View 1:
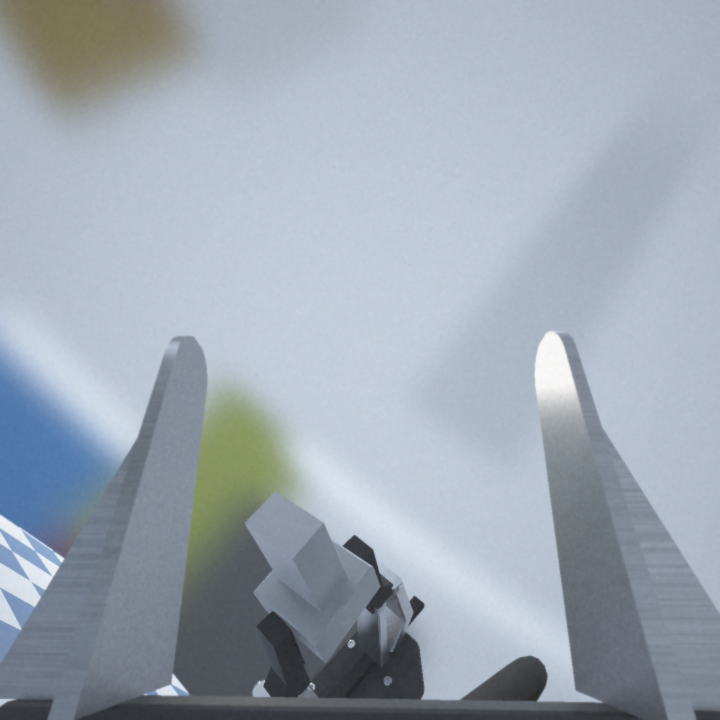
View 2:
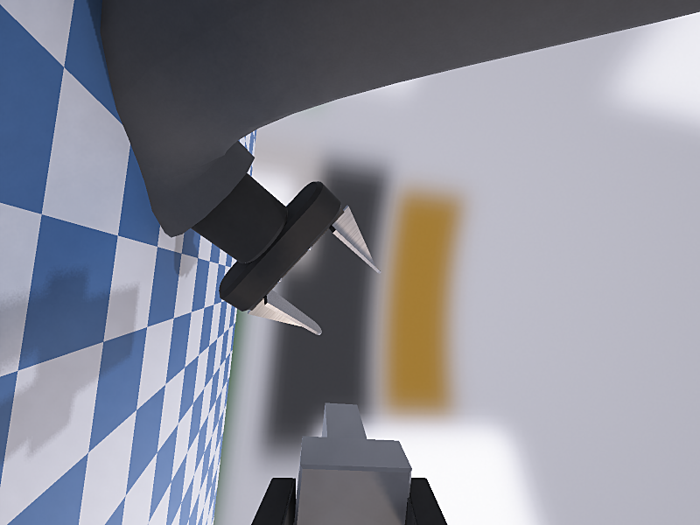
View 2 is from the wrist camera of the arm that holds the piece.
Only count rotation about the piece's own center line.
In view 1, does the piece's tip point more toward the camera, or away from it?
toward
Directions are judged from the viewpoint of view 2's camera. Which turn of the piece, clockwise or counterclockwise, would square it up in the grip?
counterclockwise
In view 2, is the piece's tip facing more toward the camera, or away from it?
away
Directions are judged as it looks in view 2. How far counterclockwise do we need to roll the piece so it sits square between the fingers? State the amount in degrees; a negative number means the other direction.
5.8
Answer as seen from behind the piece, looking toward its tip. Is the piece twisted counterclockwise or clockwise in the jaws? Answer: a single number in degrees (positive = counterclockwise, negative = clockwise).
-5.8
